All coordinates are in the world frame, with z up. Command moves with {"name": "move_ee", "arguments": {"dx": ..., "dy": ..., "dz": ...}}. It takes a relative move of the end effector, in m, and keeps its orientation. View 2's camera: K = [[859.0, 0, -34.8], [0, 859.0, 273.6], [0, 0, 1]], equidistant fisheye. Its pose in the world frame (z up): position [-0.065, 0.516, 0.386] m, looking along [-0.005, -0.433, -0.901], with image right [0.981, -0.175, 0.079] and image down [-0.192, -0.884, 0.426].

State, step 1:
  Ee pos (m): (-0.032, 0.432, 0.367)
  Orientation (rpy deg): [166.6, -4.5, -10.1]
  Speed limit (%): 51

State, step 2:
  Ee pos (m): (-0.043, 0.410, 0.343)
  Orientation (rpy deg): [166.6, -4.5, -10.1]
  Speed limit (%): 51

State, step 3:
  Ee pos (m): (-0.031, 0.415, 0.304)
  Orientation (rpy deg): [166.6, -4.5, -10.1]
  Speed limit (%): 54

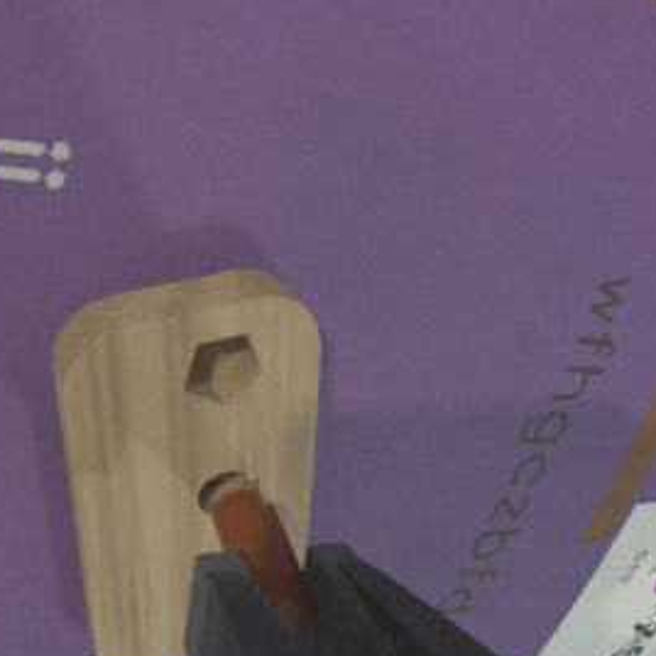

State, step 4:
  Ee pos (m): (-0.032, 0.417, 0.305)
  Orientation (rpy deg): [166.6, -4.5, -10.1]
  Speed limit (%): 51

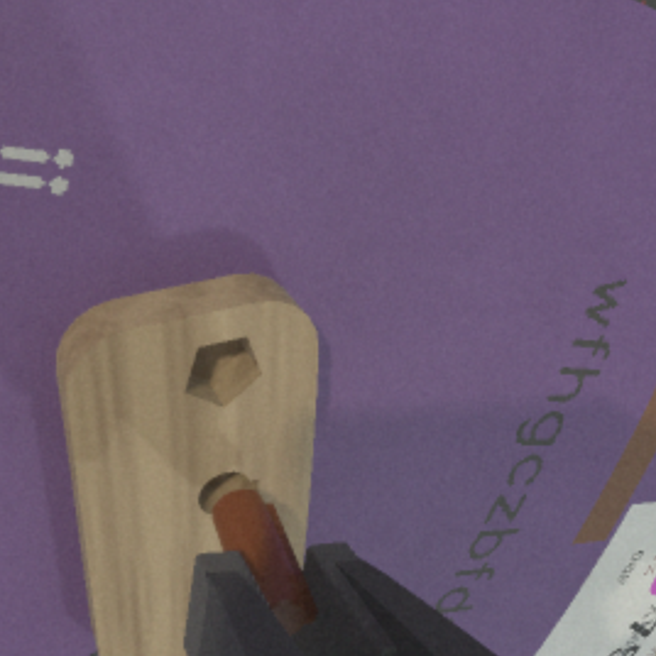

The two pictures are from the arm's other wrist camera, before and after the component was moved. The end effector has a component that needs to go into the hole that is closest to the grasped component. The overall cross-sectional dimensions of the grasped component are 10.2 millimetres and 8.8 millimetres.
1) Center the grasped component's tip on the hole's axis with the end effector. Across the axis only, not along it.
{"name": "move_ee", "arguments": {"dx": 0.000, "dy": -0.002, "dz": 0.000}}

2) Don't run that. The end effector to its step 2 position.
{"name": "move_ee", "arguments": {"dx": -0.011, "dy": -0.007, "dz": 0.038}}
